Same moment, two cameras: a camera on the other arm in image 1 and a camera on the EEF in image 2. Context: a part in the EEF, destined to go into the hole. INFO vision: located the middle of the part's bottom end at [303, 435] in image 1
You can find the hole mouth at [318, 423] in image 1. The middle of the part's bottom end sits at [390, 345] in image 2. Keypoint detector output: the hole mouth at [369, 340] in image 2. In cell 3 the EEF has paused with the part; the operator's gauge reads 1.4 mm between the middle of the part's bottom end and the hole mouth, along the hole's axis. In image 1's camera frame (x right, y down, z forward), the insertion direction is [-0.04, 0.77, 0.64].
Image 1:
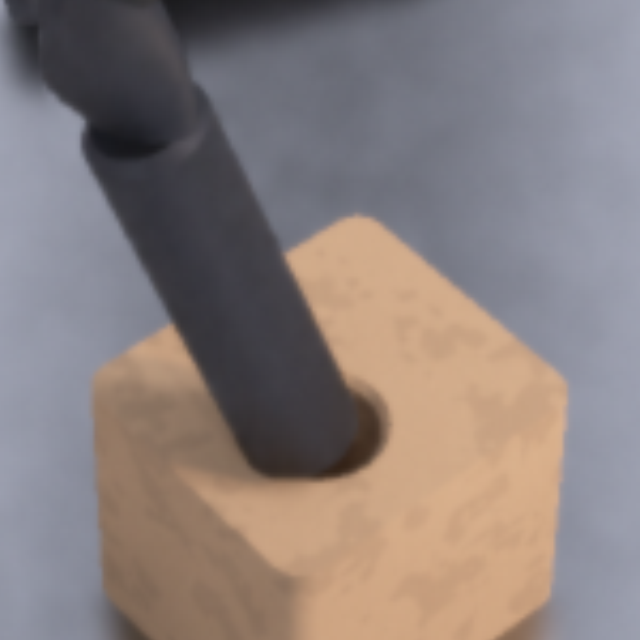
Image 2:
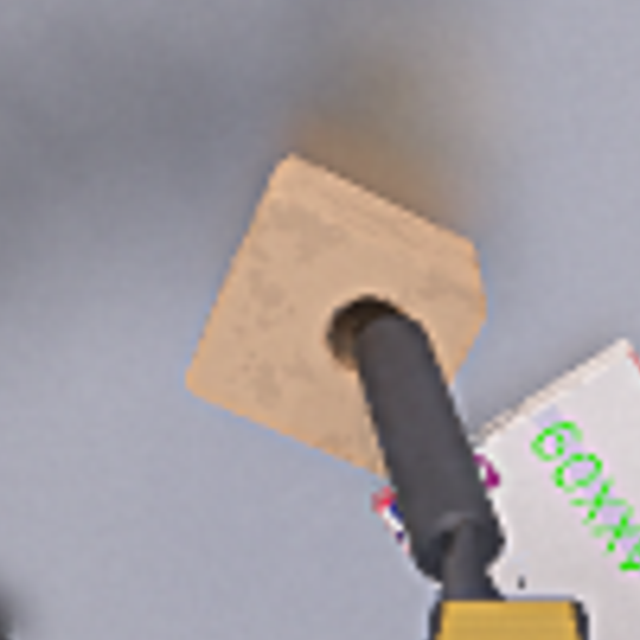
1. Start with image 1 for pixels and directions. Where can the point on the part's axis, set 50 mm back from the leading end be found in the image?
[100, 36]

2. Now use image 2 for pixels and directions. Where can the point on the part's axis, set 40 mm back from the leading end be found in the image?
[459, 548]

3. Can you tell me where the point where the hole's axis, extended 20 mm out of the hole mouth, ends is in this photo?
[366, 396]

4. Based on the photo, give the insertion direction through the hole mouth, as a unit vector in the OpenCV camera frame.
[-0.08, -0.39, 0.92]

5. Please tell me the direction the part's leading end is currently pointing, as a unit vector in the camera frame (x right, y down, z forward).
[-0.25, -0.60, 0.76]

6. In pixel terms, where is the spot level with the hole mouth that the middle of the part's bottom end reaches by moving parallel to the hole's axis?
[390, 341]

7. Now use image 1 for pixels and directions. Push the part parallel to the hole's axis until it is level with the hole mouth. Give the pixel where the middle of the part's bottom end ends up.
[303, 446]

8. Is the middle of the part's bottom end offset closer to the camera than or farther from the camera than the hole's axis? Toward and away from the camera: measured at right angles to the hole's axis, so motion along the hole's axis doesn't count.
closer

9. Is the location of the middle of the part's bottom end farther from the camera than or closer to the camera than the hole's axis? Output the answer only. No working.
closer

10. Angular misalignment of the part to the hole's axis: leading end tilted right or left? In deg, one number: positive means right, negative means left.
17

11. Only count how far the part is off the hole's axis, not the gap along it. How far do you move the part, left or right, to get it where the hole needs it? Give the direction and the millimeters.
1.2 mm right

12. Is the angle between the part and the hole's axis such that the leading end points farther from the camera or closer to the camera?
farther

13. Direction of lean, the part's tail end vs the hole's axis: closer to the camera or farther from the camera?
closer

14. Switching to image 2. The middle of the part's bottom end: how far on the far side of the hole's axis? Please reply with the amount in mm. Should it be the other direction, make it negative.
0.1
